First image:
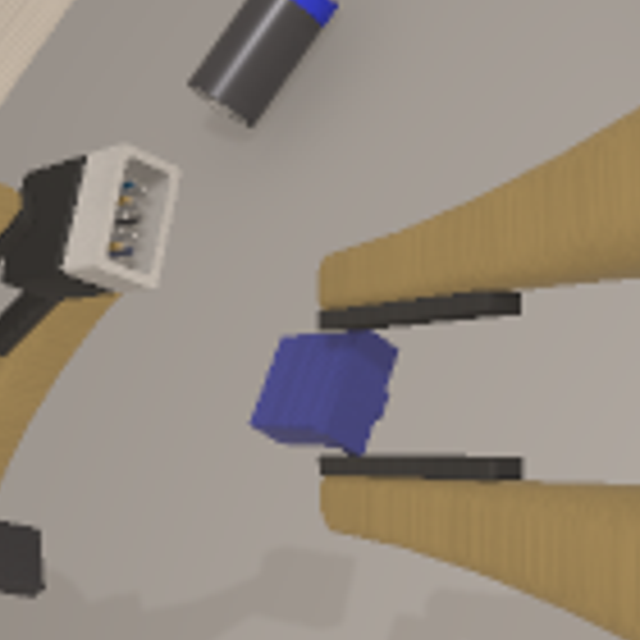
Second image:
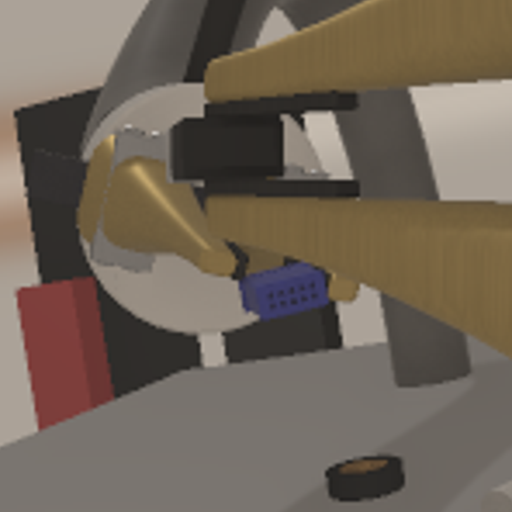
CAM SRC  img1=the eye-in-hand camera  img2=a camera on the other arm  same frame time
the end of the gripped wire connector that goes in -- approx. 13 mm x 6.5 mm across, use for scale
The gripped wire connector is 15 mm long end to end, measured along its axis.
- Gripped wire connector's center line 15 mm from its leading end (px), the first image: [362, 390]
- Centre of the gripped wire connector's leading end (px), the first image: [281, 389]
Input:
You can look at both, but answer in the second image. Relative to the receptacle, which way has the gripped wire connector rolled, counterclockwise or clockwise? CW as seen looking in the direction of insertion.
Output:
Clockwise
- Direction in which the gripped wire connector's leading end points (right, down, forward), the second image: [0.03, 0.03, -1.00]
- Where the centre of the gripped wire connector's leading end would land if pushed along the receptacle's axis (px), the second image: [295, 296]
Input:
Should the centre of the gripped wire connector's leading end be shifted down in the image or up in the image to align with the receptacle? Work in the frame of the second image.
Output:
Up
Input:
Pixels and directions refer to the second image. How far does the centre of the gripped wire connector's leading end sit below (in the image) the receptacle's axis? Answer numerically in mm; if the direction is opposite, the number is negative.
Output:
25.3
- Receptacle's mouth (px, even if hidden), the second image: [209, 155]
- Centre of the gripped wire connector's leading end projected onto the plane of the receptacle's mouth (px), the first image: [271, 390]
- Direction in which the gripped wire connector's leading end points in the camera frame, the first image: [-0.62, -0.04, 0.79]
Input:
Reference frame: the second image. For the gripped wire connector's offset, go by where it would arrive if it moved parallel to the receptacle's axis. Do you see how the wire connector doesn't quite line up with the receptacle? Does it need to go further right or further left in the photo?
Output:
It needs to go further left.
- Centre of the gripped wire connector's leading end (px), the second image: [292, 295]
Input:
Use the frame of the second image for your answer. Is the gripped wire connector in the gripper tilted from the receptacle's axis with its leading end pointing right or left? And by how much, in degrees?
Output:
Left, 1°
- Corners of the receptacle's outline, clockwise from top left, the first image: [127, 154], [171, 174], [150, 276], [104, 259]
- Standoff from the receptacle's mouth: 2.0 mm
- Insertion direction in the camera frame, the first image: [-0.65, -0.03, 0.76]
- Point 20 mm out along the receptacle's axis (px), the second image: [193, 160]
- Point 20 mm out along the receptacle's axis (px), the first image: [248, 193]
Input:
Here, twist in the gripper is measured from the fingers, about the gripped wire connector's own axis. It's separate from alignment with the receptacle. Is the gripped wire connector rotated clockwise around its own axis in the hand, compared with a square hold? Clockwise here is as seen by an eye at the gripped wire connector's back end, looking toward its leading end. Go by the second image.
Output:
Yes
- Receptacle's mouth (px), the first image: [139, 215]
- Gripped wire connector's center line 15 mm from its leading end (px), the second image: [275, 286]
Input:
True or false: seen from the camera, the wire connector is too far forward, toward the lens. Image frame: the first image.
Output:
False
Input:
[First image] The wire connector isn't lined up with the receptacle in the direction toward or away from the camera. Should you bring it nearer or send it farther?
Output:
Nearer
